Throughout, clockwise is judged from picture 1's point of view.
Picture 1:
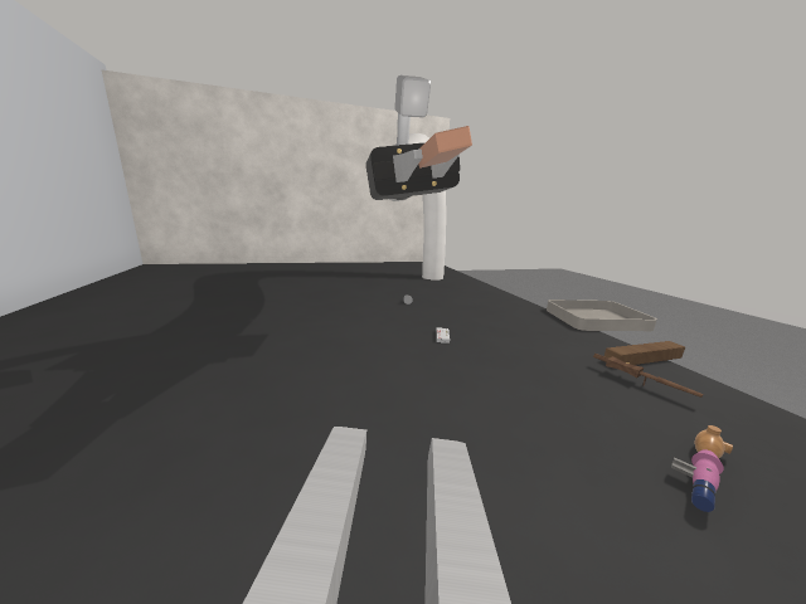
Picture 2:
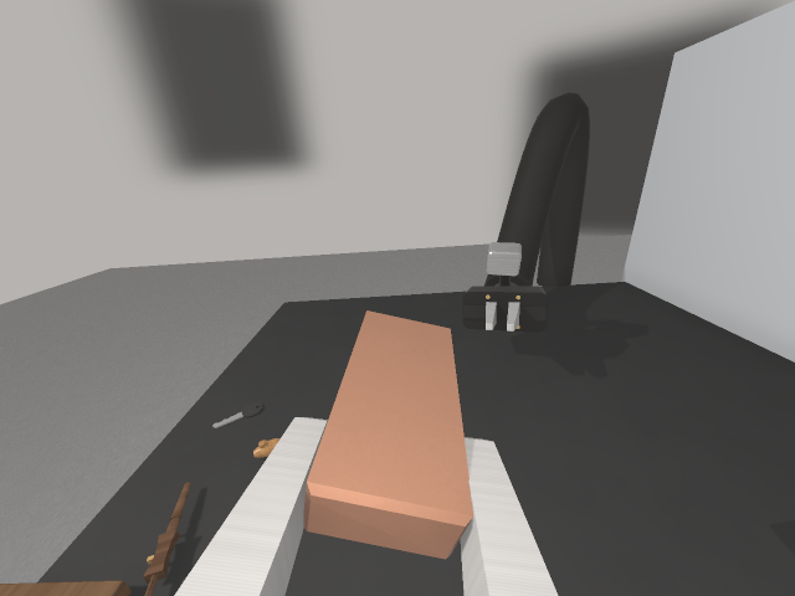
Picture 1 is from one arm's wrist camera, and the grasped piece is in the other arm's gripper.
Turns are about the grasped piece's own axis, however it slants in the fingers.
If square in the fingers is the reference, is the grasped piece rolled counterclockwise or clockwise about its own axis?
Counterclockwise
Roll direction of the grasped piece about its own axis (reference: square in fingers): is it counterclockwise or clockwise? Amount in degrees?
6 degrees counterclockwise
